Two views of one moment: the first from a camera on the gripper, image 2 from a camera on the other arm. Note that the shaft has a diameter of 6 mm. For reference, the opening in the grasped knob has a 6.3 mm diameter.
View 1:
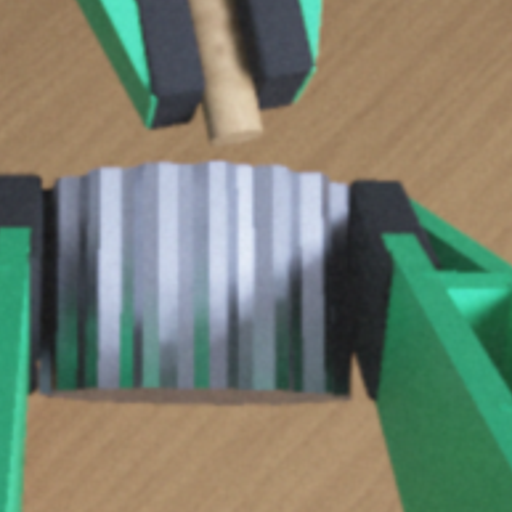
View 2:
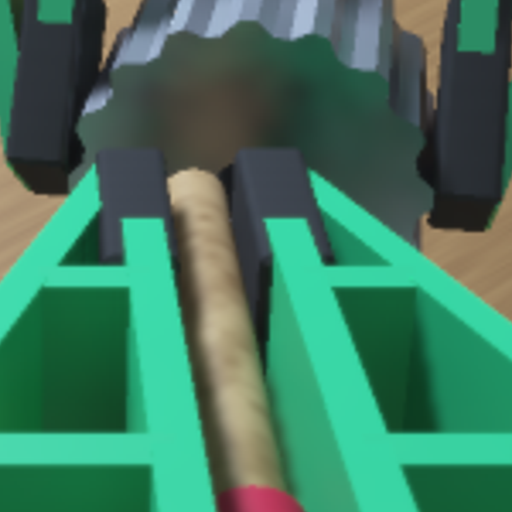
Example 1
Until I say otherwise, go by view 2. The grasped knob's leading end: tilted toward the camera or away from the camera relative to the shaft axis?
Toward
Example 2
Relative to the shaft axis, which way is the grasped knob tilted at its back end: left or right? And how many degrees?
Right, 11 degrees
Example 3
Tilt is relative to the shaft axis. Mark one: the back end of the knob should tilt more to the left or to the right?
left
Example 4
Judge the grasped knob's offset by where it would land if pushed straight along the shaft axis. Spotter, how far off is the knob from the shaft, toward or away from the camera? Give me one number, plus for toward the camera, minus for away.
-2.8 mm
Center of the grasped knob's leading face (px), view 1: (194, 193)
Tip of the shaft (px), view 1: (235, 137)
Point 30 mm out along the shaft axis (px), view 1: (293, 411)
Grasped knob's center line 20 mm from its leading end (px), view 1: (194, 377)
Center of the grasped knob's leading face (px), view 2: (247, 191)
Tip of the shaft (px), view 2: (192, 200)
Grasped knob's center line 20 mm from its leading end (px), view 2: (266, 107)
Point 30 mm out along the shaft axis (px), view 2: (170, 70)
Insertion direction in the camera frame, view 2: [0.00, 0.43, -0.90]
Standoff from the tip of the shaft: 0.0050 m
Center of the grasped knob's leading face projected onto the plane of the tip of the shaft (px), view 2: (253, 216)
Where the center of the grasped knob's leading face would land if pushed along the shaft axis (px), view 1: (185, 150)
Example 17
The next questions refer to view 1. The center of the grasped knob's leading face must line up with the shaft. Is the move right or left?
Right
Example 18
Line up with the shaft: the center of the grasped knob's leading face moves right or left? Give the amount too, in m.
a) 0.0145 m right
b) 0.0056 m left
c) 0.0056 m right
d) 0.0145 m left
c
